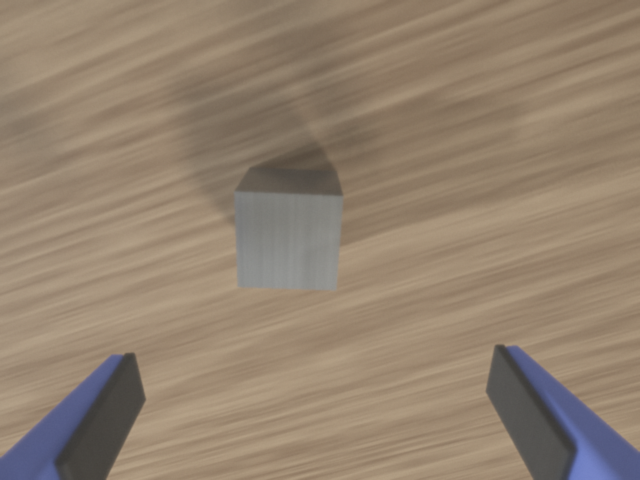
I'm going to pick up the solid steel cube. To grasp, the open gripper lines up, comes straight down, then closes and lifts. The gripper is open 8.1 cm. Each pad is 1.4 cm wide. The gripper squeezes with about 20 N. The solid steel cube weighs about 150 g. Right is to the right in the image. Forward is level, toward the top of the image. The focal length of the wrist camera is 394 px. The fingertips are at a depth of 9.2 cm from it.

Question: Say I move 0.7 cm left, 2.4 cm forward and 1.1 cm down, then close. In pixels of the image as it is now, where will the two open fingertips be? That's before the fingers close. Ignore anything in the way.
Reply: [112, 263] and [459, 256]

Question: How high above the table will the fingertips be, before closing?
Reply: 3.6 cm

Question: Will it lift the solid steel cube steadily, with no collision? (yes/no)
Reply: no

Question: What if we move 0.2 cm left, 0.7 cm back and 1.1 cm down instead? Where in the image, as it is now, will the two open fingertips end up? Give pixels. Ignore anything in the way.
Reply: [155, 364] and [460, 358]
